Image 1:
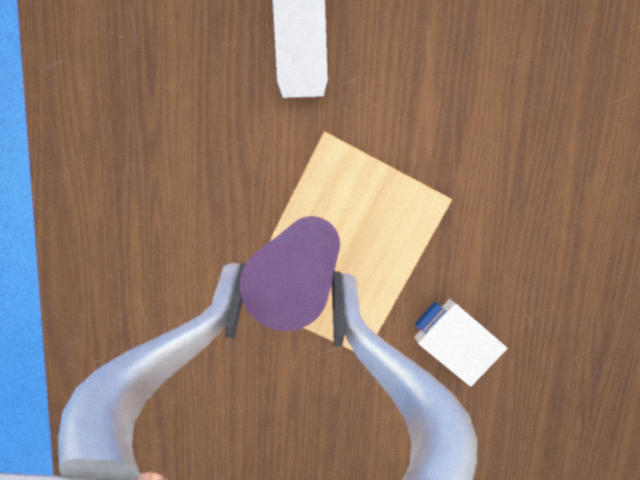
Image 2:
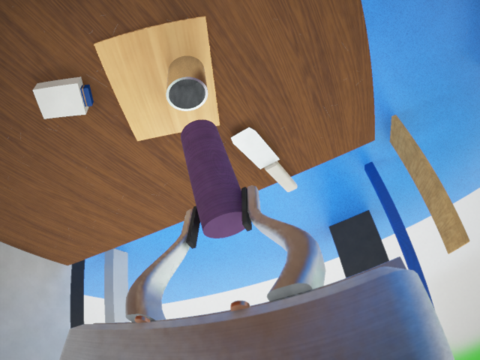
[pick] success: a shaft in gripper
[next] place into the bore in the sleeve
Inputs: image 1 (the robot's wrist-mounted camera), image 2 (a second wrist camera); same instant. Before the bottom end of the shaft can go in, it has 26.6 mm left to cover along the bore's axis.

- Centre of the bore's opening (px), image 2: (187, 94)
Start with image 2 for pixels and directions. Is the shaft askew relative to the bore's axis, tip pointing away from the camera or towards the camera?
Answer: Away
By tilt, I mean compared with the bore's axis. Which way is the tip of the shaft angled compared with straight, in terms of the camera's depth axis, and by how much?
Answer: Away from the camera, 4°
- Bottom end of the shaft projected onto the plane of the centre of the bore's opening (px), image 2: (196, 109)
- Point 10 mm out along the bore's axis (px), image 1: (306, 267)
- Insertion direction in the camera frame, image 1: [-0.05, -0.18, 0.98]
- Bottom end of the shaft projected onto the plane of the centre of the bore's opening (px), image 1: (310, 233)
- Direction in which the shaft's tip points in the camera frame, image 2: [-0.30, -0.76, 0.58]
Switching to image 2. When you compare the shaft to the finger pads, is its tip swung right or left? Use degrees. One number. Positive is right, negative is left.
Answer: -8
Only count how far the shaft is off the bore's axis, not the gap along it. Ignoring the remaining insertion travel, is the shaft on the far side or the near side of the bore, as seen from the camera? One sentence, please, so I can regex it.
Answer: It is on the far side.
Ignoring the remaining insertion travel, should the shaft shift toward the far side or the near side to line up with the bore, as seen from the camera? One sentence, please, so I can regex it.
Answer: It should shift toward the near side.
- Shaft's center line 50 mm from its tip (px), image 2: (218, 196)
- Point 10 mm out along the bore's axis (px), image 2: (187, 103)
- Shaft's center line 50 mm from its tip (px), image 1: (294, 272)
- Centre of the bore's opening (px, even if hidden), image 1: (305, 262)
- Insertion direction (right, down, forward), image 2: [-0.18, -0.81, 0.55]
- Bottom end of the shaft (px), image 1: (312, 244)
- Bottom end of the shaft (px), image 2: (199, 134)
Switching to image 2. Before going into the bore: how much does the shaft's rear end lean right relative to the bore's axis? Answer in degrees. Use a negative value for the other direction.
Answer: +7
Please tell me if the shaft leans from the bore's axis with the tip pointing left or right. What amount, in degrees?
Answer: Left, 7 degrees
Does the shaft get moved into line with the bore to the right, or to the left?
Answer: left
